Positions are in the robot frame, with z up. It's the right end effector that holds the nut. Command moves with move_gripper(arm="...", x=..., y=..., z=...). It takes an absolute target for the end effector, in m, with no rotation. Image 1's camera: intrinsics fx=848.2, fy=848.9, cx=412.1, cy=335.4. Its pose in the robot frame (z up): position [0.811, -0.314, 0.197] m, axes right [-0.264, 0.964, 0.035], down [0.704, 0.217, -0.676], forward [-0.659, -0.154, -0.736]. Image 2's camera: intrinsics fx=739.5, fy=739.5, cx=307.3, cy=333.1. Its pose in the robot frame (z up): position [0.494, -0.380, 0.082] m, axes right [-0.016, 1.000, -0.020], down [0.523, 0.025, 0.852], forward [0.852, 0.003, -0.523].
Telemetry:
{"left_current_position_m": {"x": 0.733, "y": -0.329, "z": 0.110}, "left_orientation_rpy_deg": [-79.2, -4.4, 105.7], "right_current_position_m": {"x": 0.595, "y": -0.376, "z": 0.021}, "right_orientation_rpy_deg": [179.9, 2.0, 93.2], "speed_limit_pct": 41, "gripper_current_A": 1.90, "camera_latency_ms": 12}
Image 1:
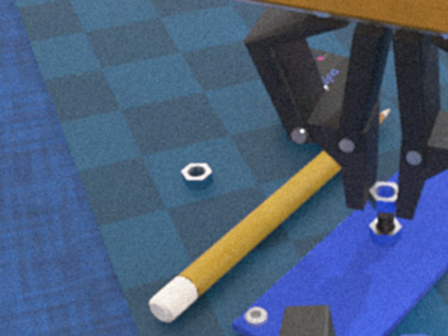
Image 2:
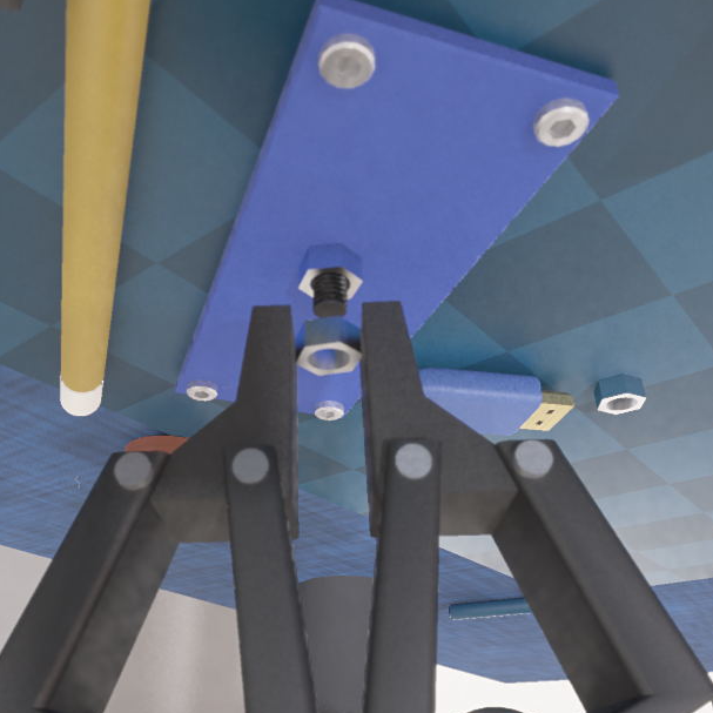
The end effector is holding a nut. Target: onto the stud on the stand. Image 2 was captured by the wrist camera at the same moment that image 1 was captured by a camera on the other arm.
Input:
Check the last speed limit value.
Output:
41%
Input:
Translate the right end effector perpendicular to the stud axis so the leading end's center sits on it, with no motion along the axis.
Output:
move_gripper(arm="right", x=0.595, y=-0.376, z=0.021)
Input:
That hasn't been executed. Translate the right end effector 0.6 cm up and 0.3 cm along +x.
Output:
move_gripper(arm="right", x=0.598, y=-0.376, z=0.027)
